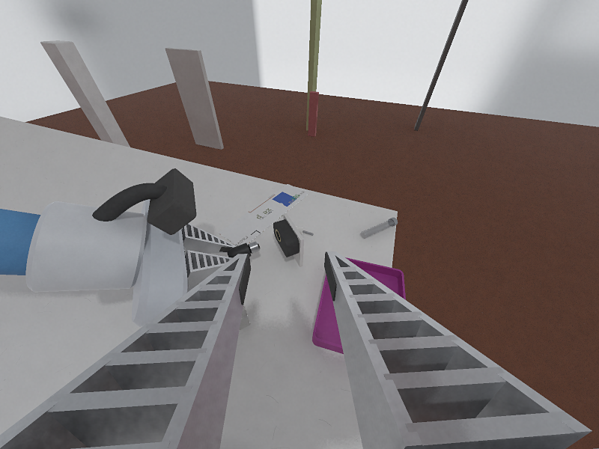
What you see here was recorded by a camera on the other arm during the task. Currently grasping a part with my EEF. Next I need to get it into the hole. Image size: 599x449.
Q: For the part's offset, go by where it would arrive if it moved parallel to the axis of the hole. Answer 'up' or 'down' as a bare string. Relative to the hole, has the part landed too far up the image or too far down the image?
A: down
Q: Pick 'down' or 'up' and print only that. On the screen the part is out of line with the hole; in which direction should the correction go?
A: up
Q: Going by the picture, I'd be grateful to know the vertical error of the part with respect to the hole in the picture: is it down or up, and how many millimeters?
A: Down, 4 mm
